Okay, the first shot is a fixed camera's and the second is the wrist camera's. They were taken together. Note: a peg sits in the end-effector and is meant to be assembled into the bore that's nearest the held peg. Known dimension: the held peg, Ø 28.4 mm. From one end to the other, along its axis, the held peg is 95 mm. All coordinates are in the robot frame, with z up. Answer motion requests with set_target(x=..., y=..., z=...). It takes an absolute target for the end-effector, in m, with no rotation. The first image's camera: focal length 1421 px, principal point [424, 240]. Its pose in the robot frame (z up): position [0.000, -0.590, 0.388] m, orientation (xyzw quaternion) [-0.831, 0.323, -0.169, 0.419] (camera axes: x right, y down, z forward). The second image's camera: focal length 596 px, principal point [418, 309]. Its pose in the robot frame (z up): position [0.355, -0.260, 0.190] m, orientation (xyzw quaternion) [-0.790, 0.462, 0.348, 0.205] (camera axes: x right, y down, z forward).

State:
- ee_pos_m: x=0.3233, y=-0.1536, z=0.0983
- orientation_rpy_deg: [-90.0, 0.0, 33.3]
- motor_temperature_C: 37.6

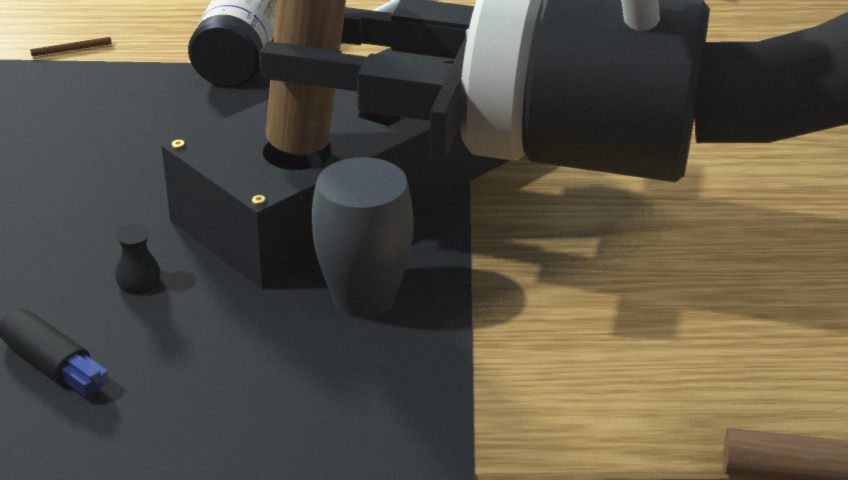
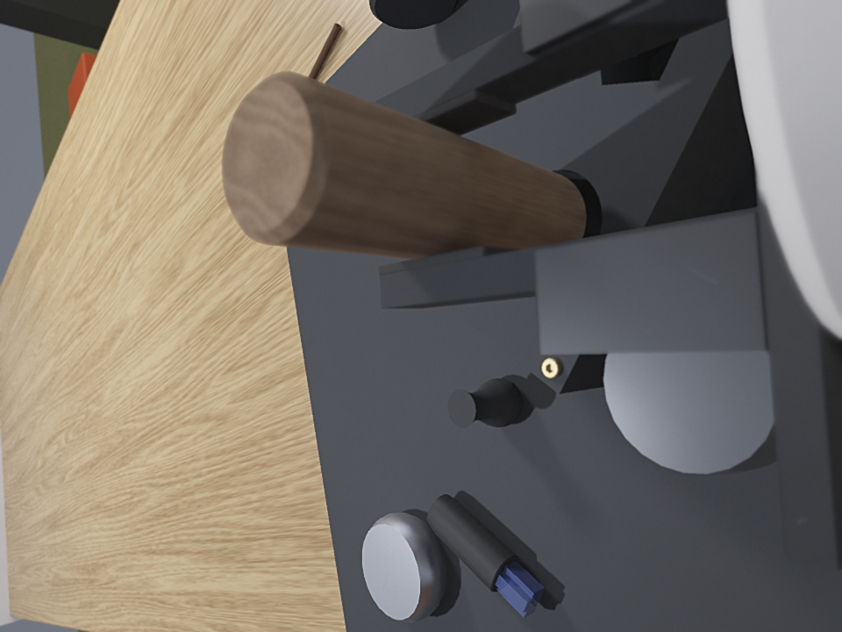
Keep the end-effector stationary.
set_target(x=0.3233, y=-0.1536, z=0.0983)
